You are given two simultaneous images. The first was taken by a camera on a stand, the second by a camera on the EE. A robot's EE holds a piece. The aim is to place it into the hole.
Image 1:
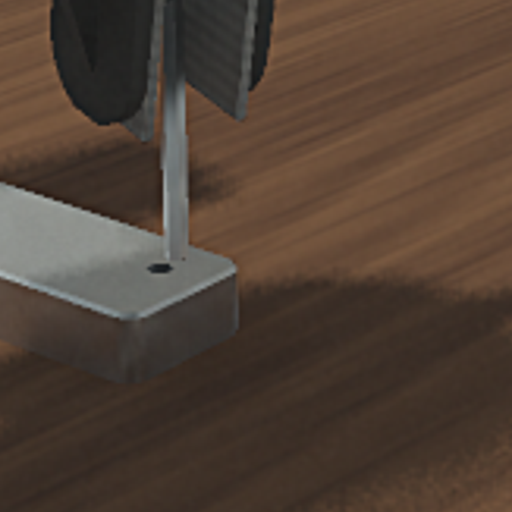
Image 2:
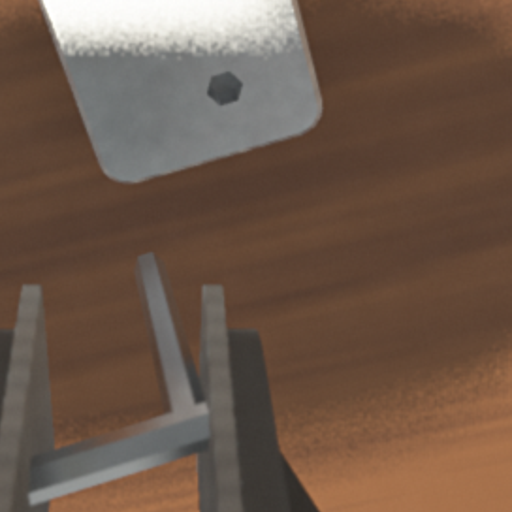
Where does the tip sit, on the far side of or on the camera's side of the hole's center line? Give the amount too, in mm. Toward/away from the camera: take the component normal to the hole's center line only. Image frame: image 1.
camera's side, 21 mm

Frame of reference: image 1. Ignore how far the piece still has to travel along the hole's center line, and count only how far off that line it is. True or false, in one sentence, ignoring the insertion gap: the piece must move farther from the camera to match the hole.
True, it must move farther from the camera.

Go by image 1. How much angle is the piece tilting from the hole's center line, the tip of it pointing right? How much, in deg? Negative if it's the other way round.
2

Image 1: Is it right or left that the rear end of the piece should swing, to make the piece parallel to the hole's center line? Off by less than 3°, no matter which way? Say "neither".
neither

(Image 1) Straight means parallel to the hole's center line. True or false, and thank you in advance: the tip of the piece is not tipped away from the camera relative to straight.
True

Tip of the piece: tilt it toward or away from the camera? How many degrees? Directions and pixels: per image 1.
Away, 11°

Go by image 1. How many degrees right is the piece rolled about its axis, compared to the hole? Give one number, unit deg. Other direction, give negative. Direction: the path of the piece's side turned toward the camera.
-1

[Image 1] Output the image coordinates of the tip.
x=177, y=259

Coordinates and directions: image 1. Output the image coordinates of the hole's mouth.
x=160, y=268

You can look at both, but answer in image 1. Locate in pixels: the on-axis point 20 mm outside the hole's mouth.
x=161, y=152

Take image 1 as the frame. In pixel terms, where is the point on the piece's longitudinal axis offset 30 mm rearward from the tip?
x=172, y=65

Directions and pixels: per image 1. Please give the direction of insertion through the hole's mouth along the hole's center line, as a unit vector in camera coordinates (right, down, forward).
[-0.04, 0.91, 0.42]

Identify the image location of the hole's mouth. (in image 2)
x=224, y=88

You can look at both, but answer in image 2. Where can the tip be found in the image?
x=148, y=265

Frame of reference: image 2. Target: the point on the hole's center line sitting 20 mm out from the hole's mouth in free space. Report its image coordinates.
x=238, y=155

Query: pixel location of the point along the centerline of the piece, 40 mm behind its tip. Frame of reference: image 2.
x=188, y=423

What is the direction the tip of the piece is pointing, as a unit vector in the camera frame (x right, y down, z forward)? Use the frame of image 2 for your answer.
[-0.08, -0.30, 0.95]

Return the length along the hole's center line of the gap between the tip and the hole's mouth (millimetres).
11 mm

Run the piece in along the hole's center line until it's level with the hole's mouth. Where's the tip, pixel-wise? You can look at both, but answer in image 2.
x=148, y=224

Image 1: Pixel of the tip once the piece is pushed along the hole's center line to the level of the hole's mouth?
x=176, y=322

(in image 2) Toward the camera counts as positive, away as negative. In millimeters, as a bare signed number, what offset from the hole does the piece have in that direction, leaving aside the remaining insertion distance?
-18

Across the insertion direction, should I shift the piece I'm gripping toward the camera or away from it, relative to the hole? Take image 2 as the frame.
I should shift it toward the camera.

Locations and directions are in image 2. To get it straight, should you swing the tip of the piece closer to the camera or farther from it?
closer

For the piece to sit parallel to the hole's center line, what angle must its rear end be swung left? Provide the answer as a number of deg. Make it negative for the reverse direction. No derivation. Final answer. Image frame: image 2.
5
